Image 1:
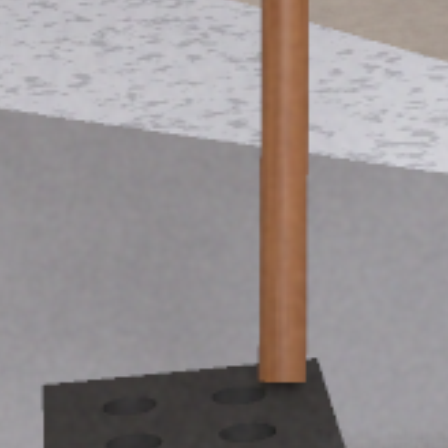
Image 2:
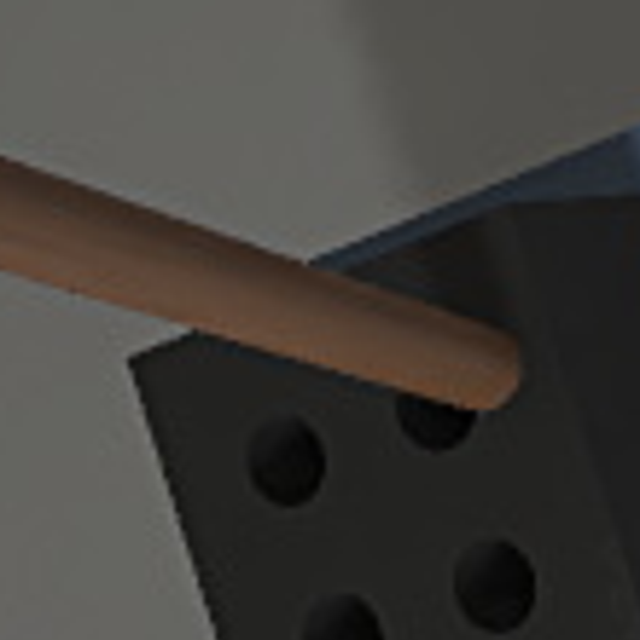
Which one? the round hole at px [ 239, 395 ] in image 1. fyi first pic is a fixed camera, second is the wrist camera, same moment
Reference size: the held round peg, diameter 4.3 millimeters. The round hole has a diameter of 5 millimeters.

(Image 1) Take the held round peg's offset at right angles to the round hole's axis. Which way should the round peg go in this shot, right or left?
It should go left.
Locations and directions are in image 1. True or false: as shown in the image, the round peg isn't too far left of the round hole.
True
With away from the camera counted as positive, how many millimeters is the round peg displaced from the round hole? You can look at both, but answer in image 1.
0.9 mm
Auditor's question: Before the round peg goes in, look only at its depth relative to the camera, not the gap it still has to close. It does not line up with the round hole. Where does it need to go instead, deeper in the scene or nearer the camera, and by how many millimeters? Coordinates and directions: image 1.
Nearer the camera, 0.9 mm
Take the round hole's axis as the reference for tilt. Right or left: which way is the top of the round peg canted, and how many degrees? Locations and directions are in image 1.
Right, 5 degrees
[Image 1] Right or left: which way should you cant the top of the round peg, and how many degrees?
Left, 5 degrees
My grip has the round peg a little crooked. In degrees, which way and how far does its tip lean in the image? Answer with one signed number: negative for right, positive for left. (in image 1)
5°
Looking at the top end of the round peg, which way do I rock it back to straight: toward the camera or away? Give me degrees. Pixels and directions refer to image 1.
Toward the camera, 16°
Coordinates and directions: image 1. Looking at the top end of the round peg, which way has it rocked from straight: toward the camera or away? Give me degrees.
Away from the camera, 16°
